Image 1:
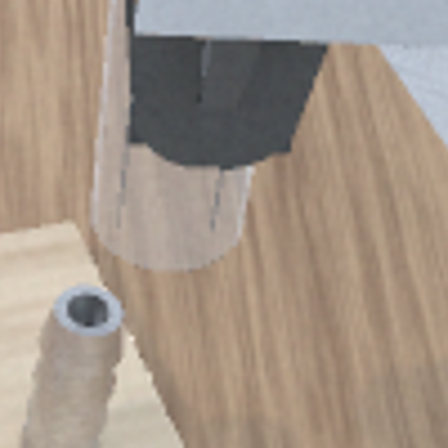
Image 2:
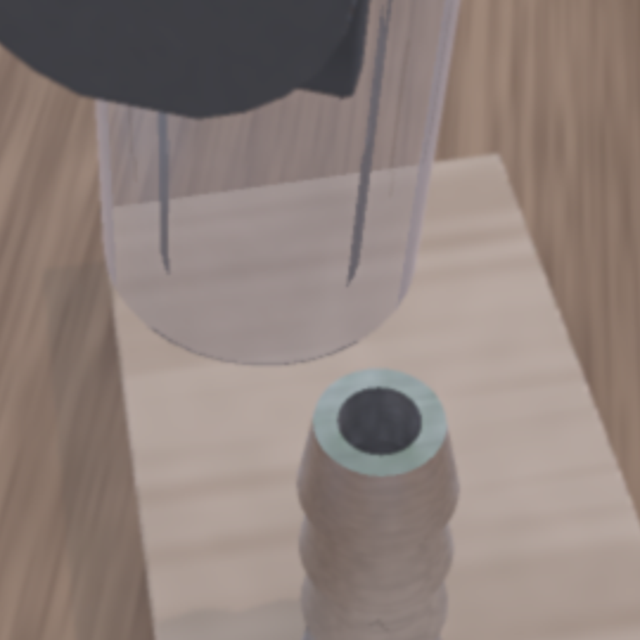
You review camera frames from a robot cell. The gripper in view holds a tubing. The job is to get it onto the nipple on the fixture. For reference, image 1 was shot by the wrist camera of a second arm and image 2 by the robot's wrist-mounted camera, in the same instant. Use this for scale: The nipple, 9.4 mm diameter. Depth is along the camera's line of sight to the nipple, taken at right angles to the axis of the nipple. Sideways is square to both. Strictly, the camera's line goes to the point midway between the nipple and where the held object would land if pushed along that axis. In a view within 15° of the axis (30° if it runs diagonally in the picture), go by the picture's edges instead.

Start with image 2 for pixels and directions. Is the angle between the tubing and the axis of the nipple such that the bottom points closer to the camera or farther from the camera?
farther
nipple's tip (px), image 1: (88,310)
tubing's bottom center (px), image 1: (166,218)
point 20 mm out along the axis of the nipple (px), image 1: (115,187)
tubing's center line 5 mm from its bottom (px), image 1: (170,185)
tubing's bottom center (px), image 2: (260,243)
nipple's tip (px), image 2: (379,420)
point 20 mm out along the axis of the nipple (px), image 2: (387,159)
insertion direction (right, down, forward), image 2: [0.06, 0.69, 0.72]
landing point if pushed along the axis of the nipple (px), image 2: (269,423)
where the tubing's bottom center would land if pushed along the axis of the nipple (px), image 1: (143,306)
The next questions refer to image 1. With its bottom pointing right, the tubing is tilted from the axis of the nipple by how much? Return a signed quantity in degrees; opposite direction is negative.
4
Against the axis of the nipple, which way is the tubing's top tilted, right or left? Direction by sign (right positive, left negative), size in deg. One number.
-4
